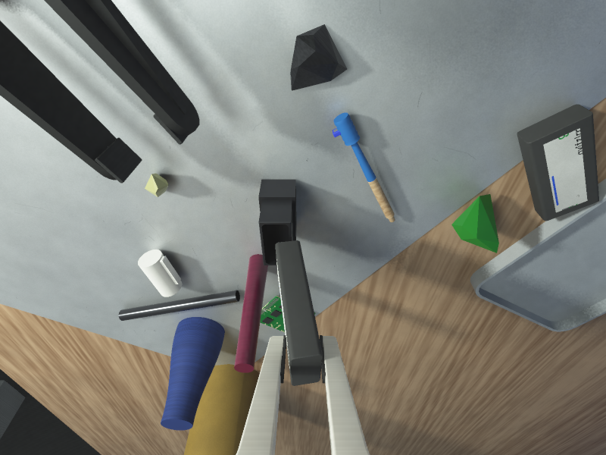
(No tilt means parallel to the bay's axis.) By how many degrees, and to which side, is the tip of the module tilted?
9.3° to the left

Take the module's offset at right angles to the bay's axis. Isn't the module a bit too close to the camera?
No

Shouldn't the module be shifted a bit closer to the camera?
Yes

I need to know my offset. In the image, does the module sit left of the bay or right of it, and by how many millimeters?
Right of it, 7.5 mm

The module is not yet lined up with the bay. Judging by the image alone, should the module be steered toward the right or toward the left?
Toward the left

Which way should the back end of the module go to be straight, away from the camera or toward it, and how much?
Toward the camera, 3.4 degrees.

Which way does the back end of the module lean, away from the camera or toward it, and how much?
Away from the camera, 3.4 degrees.
